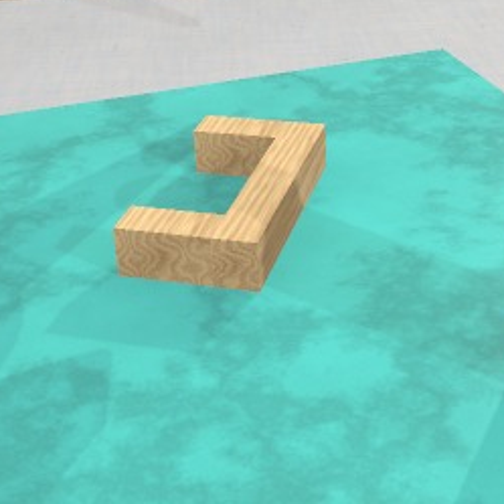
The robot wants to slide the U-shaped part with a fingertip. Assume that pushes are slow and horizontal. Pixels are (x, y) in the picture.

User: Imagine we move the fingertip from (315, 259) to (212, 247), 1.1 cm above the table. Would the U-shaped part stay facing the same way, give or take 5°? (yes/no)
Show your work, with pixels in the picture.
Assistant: In the picture, it goes mostly left.
The center of mass is at (247, 195). Projected to the push's height, it's at (247, 189).
The push's line passes below the center of mass.
Pushing left, below the center of mass, turns it clockwise.
Answer: no
